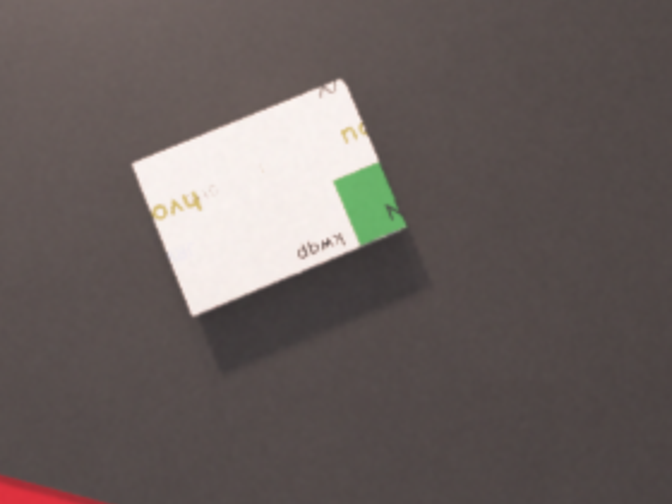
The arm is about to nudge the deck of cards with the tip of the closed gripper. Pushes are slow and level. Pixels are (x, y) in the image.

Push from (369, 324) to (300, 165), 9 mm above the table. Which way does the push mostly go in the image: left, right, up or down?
up

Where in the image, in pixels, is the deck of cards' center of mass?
(269, 197)

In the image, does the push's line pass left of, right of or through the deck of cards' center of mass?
Right of it

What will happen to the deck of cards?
It slides, and turns counterclockwise by about 35° (seen from above).
